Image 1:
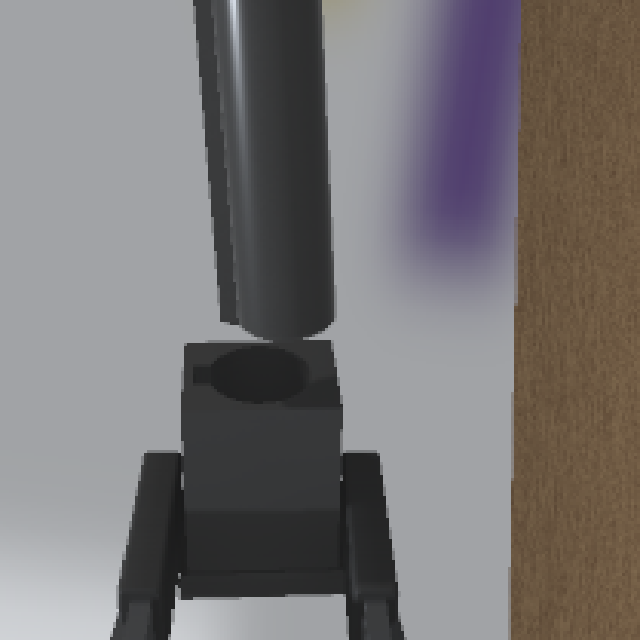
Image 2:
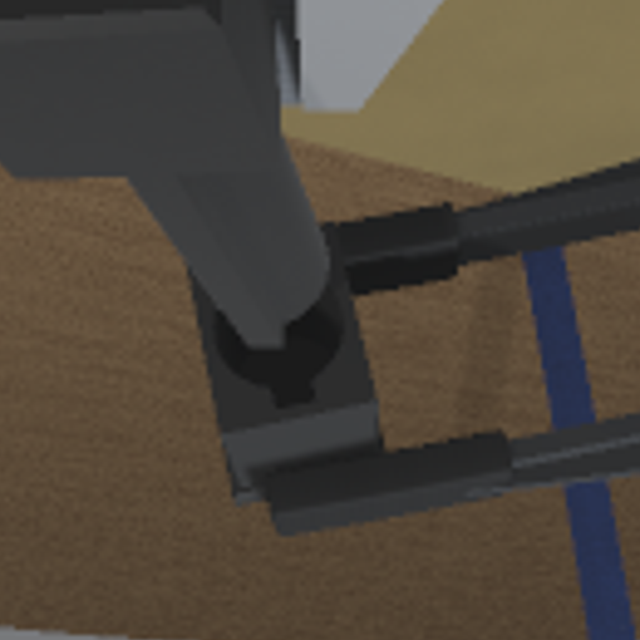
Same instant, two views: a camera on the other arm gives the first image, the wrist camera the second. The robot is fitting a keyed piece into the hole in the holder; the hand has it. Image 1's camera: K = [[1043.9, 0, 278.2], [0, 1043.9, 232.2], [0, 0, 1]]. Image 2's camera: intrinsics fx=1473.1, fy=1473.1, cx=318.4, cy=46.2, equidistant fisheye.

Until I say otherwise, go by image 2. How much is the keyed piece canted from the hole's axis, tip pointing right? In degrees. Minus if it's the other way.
5

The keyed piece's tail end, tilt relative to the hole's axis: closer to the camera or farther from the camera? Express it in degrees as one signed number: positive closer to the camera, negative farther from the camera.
3

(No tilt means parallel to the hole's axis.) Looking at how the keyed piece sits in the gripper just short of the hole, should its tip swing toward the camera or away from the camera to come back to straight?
Its tip should swing 3° toward the camera.

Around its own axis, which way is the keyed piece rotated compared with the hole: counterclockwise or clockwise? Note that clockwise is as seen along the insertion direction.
Clockwise

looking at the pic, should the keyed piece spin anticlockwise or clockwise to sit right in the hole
anticlockwise

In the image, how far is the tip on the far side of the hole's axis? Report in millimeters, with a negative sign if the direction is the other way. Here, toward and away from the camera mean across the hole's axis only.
4.2

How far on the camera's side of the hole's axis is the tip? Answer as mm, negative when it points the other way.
-4.2
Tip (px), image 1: [287, 322]
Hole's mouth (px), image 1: [259, 373]
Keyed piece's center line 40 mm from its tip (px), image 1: [270, 57]
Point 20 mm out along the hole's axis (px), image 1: [258, 258]
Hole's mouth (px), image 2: [278, 325]
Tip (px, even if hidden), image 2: [267, 267]
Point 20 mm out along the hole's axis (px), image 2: [267, 267]
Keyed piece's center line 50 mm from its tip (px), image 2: [178, 104]
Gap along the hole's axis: 9.1 mm
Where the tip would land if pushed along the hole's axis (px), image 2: [272, 293]
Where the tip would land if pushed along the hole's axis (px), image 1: [287, 373]

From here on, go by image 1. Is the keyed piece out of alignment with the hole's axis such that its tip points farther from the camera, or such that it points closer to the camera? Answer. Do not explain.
Closer

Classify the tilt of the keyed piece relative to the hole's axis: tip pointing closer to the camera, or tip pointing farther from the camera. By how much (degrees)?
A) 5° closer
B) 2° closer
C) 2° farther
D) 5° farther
A
